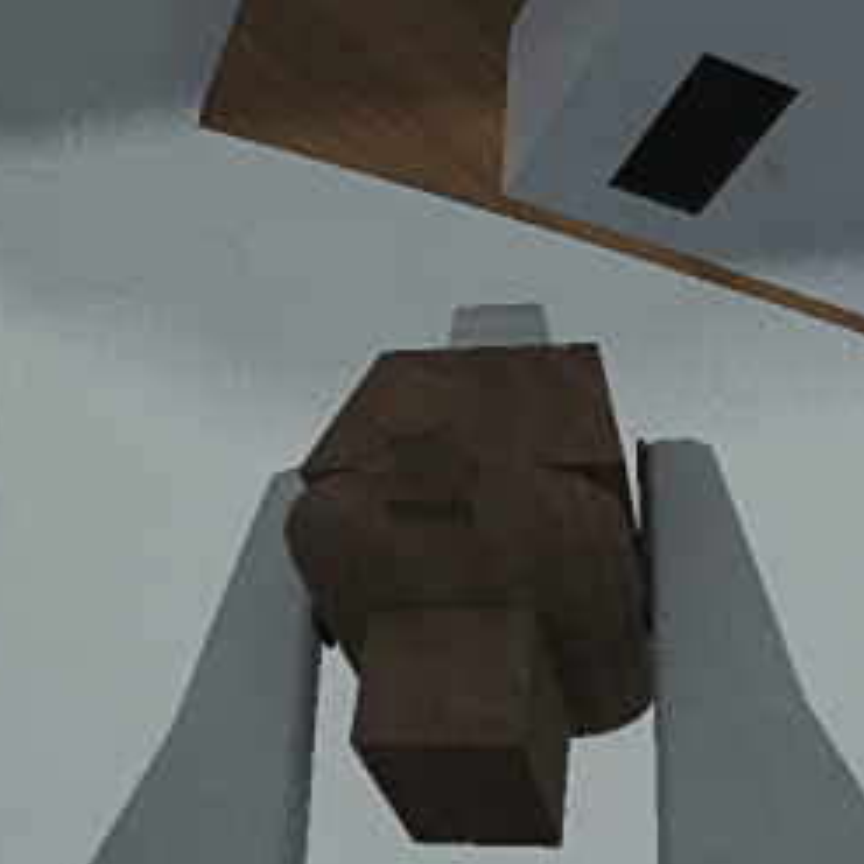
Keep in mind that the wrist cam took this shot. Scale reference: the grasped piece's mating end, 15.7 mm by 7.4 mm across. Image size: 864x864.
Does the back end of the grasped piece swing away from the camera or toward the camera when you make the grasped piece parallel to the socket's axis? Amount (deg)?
away, 4°

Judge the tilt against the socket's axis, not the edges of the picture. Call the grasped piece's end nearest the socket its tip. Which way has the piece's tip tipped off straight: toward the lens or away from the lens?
Away from the lens, by 4°.

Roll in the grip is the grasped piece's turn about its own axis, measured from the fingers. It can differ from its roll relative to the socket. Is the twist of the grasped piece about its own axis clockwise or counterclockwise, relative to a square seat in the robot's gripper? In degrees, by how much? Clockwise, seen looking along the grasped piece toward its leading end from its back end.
0°

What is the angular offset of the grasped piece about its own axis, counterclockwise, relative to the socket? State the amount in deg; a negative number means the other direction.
+33

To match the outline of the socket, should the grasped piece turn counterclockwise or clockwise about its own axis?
clockwise

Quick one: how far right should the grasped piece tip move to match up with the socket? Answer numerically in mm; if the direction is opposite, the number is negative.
+16.4

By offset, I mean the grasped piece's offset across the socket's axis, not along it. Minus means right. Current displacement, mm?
16.4 mm

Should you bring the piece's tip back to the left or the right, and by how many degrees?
The left, 4°

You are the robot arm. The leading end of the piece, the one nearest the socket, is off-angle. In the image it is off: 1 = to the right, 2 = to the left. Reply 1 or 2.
1

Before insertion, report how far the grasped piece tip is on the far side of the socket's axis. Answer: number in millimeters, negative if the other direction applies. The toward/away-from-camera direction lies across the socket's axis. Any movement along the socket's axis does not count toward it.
+10.9

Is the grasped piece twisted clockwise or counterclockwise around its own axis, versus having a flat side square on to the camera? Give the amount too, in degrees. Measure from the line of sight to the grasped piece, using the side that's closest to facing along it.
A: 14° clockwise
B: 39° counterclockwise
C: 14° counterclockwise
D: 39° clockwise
C
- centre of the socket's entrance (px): [700, 138]
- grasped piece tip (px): [515, 363]
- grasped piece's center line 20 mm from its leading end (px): [490, 560]
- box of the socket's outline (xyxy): [614, 58, 792, 211]
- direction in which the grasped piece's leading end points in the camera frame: [0.06, -0.83, 0.55]
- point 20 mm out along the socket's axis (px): [714, 317]
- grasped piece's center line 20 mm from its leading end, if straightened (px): [509, 568]
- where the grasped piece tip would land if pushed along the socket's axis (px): [519, 225]
